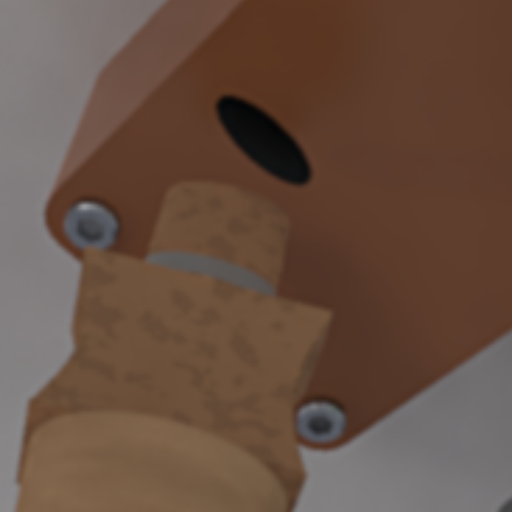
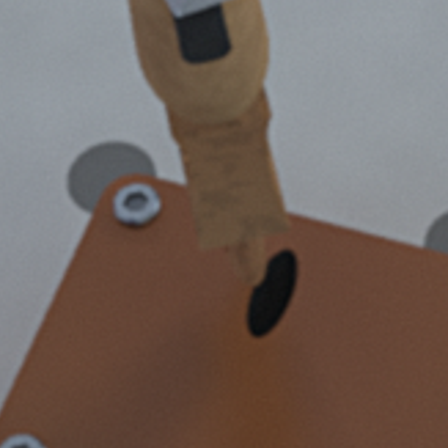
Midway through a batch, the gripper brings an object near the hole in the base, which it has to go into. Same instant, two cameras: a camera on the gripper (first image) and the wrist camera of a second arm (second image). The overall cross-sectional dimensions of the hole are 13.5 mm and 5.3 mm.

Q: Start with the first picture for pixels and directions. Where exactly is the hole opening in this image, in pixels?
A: (264, 141)
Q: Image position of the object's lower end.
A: (229, 206)
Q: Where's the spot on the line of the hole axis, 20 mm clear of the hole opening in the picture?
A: (243, 243)
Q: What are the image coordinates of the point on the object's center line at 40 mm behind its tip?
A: (159, 469)
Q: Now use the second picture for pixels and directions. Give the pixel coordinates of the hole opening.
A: (272, 292)
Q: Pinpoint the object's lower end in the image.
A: (244, 243)
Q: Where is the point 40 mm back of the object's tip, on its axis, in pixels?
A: (202, 44)
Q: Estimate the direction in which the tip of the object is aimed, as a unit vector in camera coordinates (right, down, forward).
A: [0.08, 0.57, 0.82]
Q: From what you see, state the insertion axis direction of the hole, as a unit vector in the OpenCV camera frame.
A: [0.03, 0.57, 0.82]
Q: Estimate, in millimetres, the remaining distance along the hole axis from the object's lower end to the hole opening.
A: 10 mm
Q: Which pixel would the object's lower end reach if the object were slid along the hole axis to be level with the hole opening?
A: (249, 283)
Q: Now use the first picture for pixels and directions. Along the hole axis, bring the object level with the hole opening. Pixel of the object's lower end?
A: (240, 157)
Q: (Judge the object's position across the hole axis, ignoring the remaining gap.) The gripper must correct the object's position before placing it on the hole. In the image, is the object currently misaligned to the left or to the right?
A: To the left
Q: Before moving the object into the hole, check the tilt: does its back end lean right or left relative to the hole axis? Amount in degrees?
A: Left, 1.1°
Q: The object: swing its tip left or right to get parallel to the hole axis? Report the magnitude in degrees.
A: Left, 1.1°
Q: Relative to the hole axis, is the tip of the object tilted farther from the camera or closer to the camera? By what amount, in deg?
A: Closer, 2.5°
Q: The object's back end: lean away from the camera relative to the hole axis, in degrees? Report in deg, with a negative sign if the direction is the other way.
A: 2.5
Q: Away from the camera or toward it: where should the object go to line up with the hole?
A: Toward it
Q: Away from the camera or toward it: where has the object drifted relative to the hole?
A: Away from it
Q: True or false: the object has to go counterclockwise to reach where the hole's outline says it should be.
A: False.
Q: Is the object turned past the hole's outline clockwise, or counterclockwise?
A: counterclockwise
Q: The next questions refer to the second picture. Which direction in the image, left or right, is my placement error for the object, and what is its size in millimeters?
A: Left, 3 mm
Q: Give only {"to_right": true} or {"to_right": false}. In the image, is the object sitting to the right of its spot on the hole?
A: {"to_right": false}
